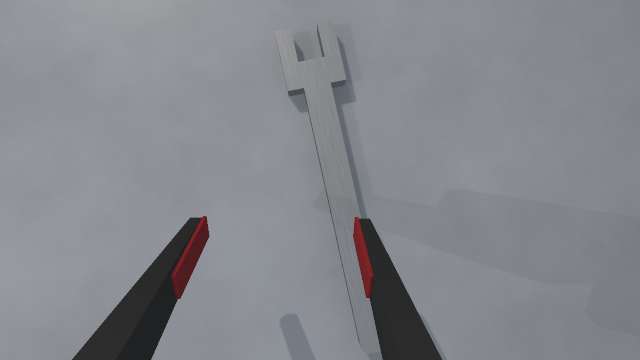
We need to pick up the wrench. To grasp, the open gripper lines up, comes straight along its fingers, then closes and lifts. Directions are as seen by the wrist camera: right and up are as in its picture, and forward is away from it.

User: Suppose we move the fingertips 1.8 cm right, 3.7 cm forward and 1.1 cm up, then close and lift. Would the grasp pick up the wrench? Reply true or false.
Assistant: true

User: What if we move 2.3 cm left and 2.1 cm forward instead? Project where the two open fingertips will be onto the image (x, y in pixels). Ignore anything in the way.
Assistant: (176, 219) and (302, 220)

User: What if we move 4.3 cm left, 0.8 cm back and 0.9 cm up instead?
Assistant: (92, 205) and (249, 206)

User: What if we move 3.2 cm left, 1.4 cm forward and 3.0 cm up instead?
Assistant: (151, 157) and (283, 159)

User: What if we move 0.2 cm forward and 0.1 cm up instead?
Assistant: (210, 221) and (353, 222)

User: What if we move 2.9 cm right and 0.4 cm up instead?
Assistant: (277, 217) and (421, 217)

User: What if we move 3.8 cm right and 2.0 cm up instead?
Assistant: (298, 178) and (442, 179)
